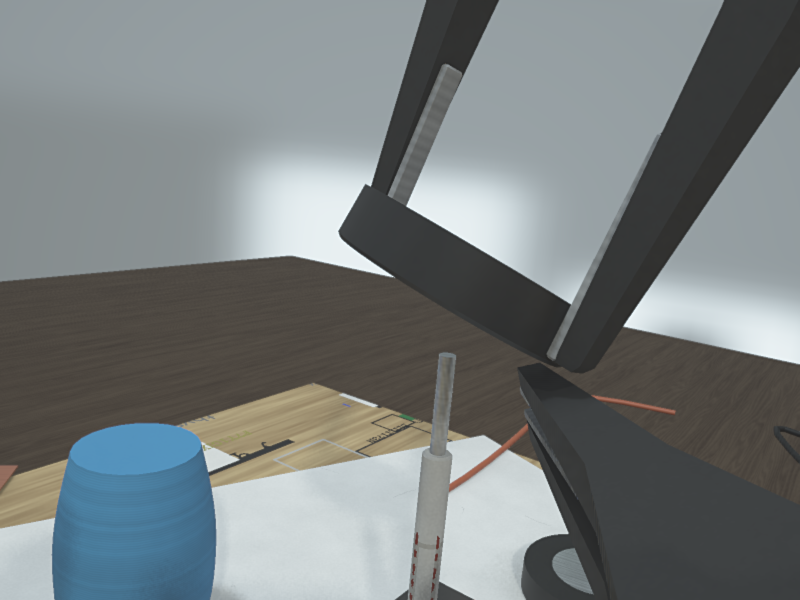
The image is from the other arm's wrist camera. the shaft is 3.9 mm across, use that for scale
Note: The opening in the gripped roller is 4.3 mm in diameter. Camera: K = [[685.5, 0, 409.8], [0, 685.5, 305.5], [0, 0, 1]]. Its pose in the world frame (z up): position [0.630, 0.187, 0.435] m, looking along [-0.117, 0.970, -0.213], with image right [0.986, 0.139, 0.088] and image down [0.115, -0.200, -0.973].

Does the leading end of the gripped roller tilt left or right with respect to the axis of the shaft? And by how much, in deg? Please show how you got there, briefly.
Leading end at (449, 299)
10 mm back along its center line: (474, 257)
If it were straight, that would be at (454, 250)
The difference has a component of 21.1 px right
At about 5.0 px/mm, that's 21.1 / 5.0 = 4.2 mm
Its upper end leans asin(4.2 / 10) = 25° that way, so its leading end points left
=> Left, 25°

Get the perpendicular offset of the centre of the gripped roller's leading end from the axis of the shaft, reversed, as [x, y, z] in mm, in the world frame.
[-0.2, 16.9, 0.0]

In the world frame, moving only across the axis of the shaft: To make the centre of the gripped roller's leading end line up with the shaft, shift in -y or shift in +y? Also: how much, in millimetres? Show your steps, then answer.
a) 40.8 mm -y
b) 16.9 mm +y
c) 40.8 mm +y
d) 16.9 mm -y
Move right ≈ 0.9 mm, along [1.00, 0.06, 0.00]
Move away from the camera ≈ 16.8 mm, along [-0.06, 1.00, 0.00]
y: 0.9 × 0.06 + 16.8 × 1.0 = 16.9 mm
=> b

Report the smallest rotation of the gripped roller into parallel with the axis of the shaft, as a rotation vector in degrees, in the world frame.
[8, -25, 0]

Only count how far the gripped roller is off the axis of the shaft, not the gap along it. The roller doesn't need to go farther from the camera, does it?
Yes, it does.

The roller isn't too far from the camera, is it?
No, it isn't.

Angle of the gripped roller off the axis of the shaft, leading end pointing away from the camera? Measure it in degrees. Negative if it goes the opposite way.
-7
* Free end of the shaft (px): (447, 355)
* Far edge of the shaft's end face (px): (447, 352)
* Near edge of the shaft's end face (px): (447, 357)
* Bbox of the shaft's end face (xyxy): [439, 352, 456, 357]
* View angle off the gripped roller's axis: 86°
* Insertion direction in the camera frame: [-0.09, 0.97, 0.21]
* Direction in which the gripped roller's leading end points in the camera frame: [-0.51, 0.86, 0.10]
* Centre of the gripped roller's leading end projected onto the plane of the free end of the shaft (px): (441, 377)
